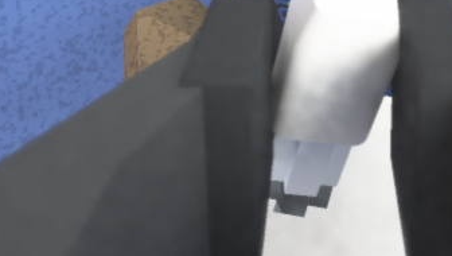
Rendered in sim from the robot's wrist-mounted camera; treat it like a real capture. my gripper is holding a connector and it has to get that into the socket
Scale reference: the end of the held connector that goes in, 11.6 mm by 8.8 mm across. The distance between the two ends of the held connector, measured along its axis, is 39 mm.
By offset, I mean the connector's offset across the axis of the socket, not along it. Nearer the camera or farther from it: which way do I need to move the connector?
Farther from it.

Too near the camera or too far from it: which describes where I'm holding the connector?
Too near the camera.

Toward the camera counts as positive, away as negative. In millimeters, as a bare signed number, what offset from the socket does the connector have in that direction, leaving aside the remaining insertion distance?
3.1

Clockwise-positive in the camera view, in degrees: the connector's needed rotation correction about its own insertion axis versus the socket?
16°

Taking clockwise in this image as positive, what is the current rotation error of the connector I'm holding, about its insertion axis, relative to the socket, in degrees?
-16°

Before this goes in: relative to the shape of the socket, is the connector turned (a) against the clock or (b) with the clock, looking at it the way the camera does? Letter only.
a

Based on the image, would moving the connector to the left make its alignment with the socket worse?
No

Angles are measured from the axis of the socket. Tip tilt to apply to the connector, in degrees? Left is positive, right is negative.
-21°

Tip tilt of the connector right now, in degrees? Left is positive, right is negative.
+21°
